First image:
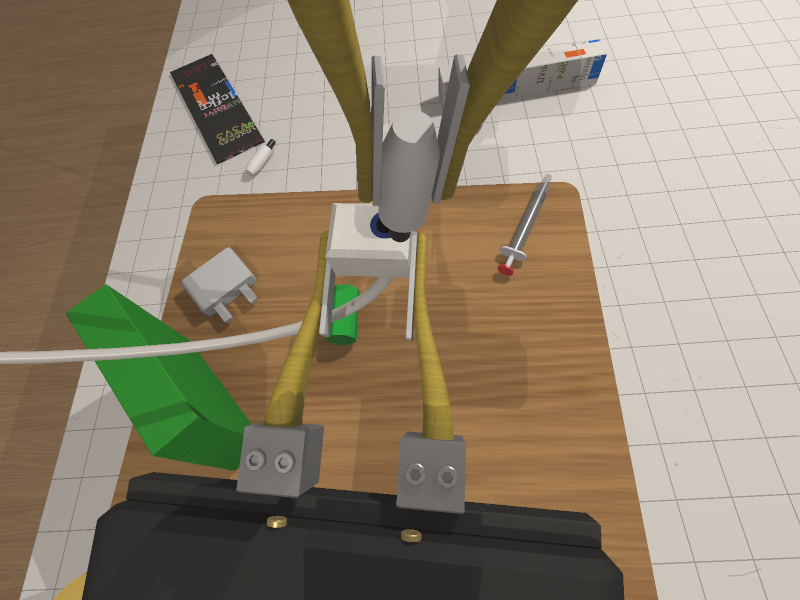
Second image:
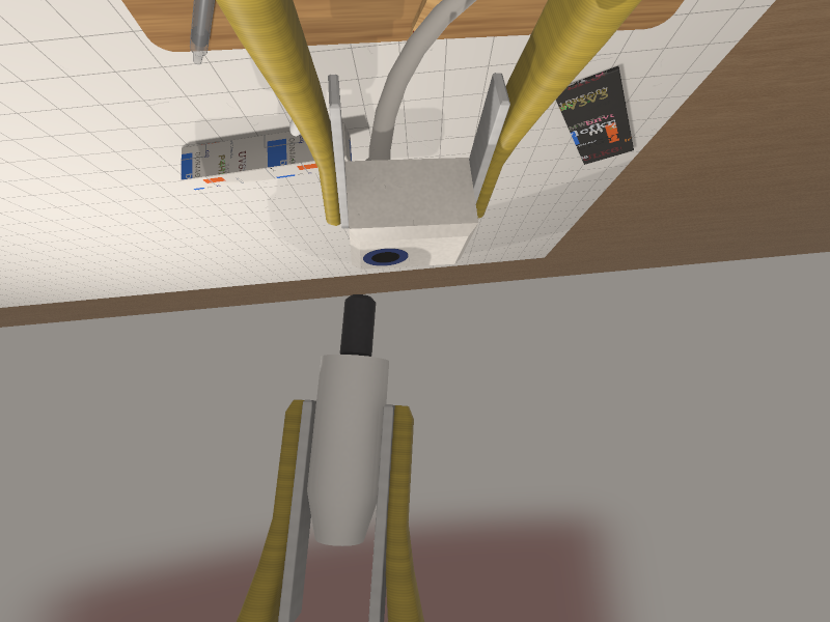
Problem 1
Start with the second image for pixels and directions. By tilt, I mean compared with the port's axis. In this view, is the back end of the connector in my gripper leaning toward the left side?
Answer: Yes
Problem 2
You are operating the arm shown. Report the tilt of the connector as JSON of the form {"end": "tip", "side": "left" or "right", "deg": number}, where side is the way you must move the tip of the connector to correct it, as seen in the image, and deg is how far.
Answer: {"end": "tip", "side": "left", "deg": 9}
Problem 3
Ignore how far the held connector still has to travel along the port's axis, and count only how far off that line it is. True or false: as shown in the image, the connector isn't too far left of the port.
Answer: False
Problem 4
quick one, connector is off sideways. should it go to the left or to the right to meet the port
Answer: to the right
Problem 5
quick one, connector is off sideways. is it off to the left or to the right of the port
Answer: to the left
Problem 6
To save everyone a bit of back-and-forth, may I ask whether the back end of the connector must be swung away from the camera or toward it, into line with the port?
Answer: Toward
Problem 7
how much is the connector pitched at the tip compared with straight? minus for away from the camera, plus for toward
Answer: +3°
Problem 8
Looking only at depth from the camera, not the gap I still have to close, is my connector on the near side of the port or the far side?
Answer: It's on the near side.
